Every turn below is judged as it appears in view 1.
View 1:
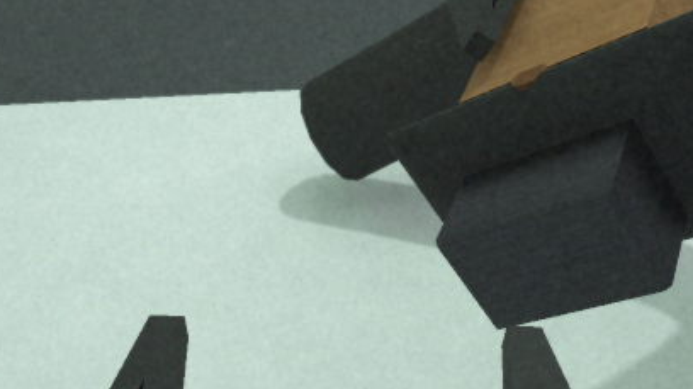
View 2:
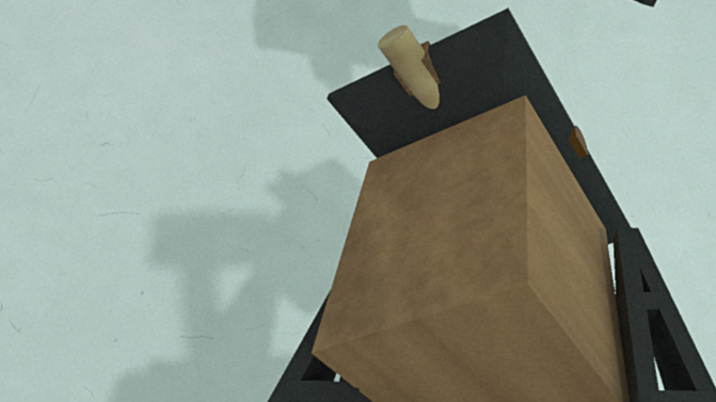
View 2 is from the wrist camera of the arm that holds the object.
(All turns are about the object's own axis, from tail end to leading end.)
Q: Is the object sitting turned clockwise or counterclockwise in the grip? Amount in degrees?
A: clockwise, 29°

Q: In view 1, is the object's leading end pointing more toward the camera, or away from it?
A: toward
